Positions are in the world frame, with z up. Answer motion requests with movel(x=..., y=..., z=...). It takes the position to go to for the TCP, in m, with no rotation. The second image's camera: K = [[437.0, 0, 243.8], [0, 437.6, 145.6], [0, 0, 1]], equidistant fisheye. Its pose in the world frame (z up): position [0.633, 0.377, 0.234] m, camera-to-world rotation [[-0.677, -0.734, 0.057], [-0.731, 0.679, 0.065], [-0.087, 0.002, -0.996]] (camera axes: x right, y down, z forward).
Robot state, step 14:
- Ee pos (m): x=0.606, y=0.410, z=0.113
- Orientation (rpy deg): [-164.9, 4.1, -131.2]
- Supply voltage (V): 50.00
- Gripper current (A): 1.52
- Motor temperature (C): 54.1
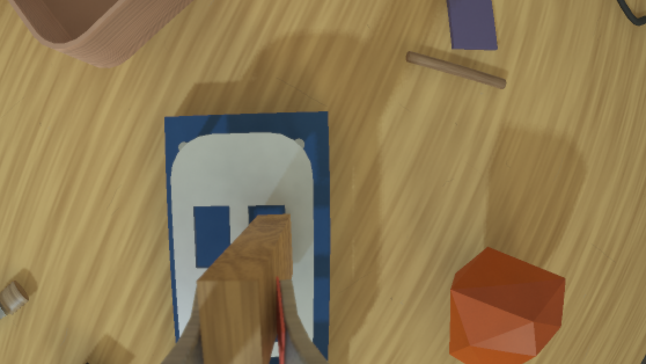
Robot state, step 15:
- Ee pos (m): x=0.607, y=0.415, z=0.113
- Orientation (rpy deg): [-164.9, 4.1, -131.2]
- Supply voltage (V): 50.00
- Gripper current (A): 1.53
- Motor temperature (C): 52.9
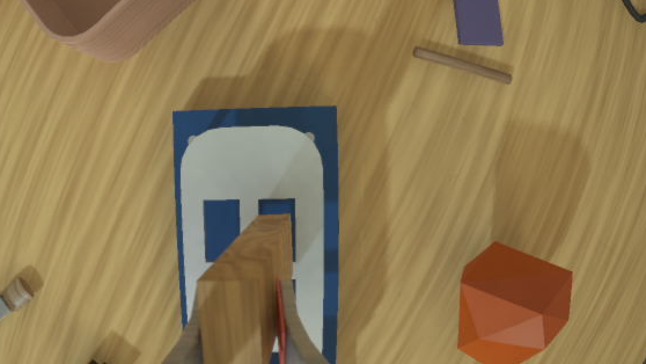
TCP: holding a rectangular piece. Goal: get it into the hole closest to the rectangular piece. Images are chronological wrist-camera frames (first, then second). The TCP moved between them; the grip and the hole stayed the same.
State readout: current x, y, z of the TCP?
x=0.607, y=0.415, z=0.113
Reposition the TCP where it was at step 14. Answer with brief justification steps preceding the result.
Now at x=0.607, y=0.415, z=0.113
Move by x=-0.001, y=-0.005, z=0.000
x: 0.607 - 0.001 = 0.606
y: 0.415 - 0.005 = 0.410
z: 0.113 + 0.000 = 0.113
So: movel(x=0.606, y=0.410, z=0.113)
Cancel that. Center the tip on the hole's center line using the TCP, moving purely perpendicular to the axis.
movel(x=0.611, y=0.411, z=0.113)
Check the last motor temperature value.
52.9 C
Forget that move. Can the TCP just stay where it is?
movel(x=0.607, y=0.415, z=0.113)
